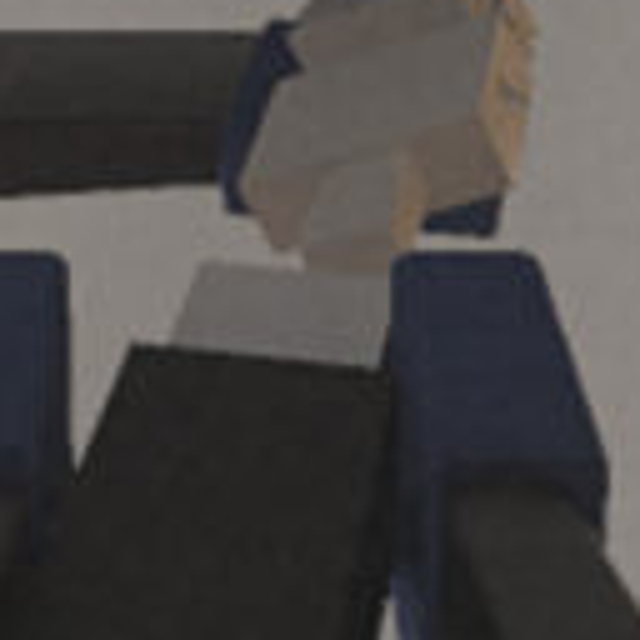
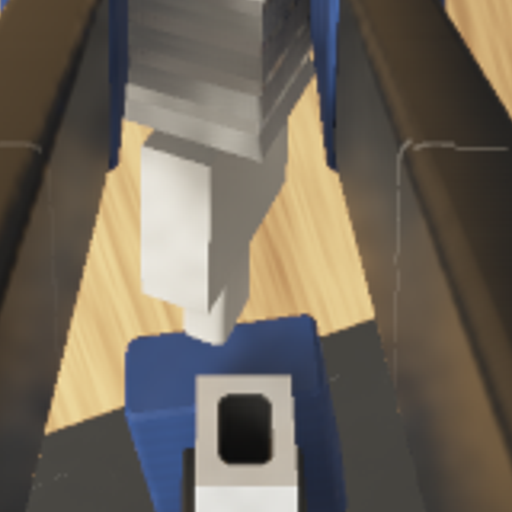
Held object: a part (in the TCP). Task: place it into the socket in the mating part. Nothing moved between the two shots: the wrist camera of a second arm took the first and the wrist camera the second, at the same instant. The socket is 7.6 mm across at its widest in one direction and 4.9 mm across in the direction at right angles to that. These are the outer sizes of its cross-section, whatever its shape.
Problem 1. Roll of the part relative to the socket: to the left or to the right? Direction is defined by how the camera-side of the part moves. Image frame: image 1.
Left
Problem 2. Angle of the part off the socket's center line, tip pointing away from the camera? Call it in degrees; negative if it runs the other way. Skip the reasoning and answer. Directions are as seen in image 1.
0
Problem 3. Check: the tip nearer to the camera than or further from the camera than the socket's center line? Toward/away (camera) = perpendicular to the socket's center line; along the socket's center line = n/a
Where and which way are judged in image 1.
Further
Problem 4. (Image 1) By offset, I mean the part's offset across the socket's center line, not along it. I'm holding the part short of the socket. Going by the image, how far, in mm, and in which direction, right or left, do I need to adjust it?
1.8 mm, left
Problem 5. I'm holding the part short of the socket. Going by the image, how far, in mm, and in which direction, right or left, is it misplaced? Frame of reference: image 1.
1.8 mm, right
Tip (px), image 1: (352,261)
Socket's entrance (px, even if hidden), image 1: (300,333)
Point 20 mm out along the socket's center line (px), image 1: (354,159)
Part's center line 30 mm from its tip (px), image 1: (415,41)
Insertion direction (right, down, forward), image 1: [-0.22, 0.40, -0.89]
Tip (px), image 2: (217,314)
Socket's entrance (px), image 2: (245,428)
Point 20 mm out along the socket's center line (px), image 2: (247,250)
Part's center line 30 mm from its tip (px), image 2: (221,30)
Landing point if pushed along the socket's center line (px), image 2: (216,417)
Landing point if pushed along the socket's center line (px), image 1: (320,372)
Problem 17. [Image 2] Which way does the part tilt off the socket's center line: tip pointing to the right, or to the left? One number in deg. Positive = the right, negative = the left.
0
